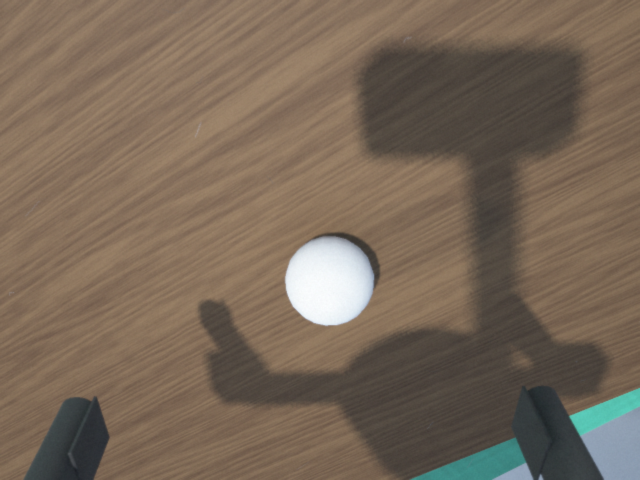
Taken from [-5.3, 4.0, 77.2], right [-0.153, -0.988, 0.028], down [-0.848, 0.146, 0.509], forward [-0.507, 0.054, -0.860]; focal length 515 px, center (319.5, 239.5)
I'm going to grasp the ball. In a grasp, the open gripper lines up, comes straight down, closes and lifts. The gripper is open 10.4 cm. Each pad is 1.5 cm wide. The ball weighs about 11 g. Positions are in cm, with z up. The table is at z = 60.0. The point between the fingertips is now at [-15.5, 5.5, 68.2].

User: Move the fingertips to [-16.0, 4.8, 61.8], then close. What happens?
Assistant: It's held firmly, and lifts cleanly.

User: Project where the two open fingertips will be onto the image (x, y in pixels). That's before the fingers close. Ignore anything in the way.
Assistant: [186, 281] and [472, 275]
